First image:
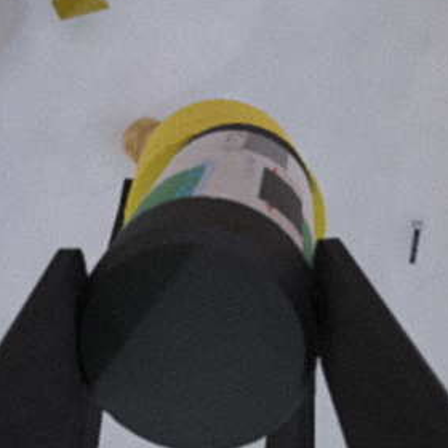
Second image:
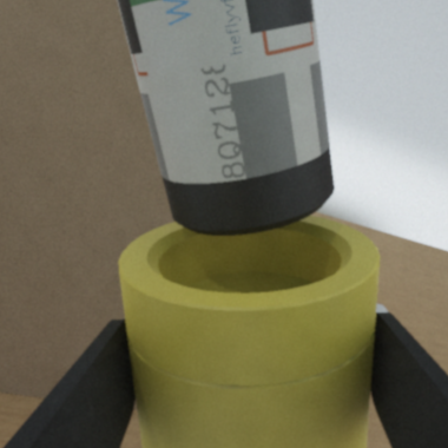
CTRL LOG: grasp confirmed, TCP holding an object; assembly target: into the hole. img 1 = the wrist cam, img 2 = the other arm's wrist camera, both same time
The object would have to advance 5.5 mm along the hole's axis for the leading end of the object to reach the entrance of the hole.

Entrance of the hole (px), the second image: (249, 248)
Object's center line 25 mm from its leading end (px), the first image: (228, 226)
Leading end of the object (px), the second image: (254, 206)
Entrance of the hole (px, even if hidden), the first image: (225, 226)
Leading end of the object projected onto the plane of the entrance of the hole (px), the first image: (237, 186)
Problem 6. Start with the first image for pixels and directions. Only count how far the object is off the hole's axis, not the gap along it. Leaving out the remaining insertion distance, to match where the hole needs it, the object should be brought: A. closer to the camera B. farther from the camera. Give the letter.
B
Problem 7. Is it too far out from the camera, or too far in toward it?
Too far in toward the camera, 10 mm.
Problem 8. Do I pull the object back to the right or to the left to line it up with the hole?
left
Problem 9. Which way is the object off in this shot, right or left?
It's off to the right.
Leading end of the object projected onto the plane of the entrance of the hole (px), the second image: (254, 230)
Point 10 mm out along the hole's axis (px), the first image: (227, 240)
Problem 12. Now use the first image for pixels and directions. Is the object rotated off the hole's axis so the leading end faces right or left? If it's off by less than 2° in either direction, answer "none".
Right
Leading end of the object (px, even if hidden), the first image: (238, 192)
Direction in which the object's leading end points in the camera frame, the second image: [0.16, 0.90, 0.40]
